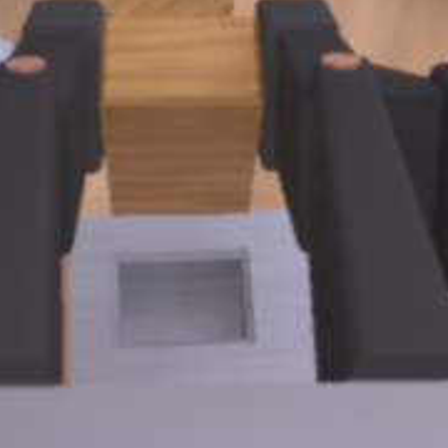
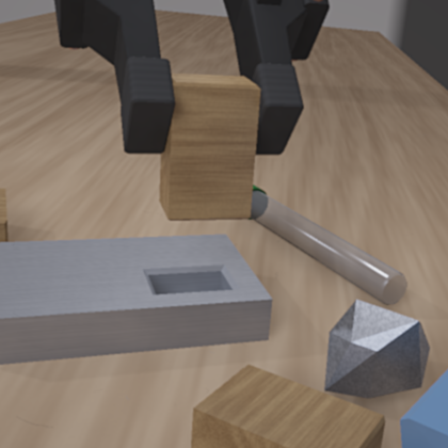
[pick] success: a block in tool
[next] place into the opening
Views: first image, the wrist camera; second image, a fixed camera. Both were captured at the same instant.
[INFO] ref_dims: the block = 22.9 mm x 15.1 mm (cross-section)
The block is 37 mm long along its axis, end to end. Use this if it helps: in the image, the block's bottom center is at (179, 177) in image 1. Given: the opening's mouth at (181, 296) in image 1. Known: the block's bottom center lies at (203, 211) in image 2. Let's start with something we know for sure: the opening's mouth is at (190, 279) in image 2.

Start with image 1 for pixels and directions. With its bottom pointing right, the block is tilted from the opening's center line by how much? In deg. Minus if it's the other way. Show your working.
Bottom at (179, 177)
30 mm back along its center line: (180, 84)
If it were straight, that would be at (180, 84)
The difference has a component of 0.0 px right
At about 6.75 px/mm, that's 0.0 / 6.75 = 0.0 mm
Its rear end leans asin(0.0 / 30) = 0° that way
Final answer: 0
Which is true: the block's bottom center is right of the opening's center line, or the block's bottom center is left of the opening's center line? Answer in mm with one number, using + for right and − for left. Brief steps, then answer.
Bottom at (179, 177), opening at (181, 296)
Gap along the axis ≈ 26.2 mm
Pushed straight in, it lands at (179, 239)
Its miss has a component of 2.7 px left
Scale that way ≈ 5.29 px/mm
Offset = 2.7 / 5.29 = 0.5 mm
Final answer: -0.5
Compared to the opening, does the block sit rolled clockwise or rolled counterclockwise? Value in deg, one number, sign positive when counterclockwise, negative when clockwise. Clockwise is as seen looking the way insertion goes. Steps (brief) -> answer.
Across its bottom, its midline runs from (117, 177) to (241, 176)
Matched to the opening, that would run from (117, 179) to (241, 174)
So it's rolled about 2° clockwise
Final answer: -2
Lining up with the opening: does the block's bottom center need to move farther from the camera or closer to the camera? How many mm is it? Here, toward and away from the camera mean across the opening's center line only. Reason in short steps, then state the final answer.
Image 1: bottom at (179, 177), opening at (181, 296)
Image 2: bottom at (203, 211), opening at (190, 279)
Let g be the gap along the axis, d the offset away from image 1's camera, and s the offset to the right in image 1
s ≈ -0.5 mm
In image 1 it looks 20.2 mm out along the axis: 0.36 g + 0.93 d = 20.2
In image 2 it looks 19.0 mm out along the axis: 0.91 g - 0.41 d - 0.08 s = 19.0
Solving: g = 26.1 mm, d = 11.6 mm
Final answer: 11.6 mm closer
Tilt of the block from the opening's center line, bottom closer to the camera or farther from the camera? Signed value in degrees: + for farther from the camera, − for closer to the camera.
0
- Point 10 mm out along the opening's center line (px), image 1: (181, 276)
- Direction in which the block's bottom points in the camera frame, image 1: [0.00, 0.52, 0.86]
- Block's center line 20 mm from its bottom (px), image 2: (207, 142)
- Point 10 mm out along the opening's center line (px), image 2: (192, 249)
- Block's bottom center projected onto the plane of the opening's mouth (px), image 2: (199, 295)
